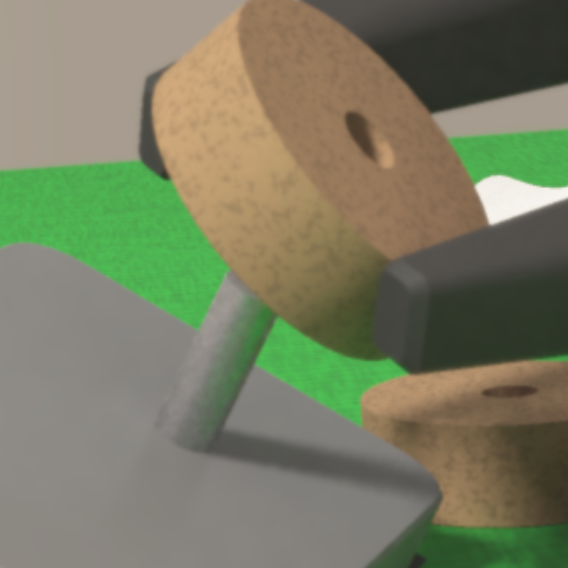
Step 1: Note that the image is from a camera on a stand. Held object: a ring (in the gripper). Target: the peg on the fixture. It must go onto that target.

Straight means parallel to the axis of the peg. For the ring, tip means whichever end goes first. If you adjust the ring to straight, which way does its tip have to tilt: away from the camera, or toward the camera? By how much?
Toward the camera, 9 degrees
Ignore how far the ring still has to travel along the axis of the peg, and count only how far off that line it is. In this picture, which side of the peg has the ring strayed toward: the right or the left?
It has strayed toward the left.
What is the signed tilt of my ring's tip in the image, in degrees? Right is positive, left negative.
-22°
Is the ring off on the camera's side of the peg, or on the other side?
the other side
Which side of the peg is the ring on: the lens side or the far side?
the far side
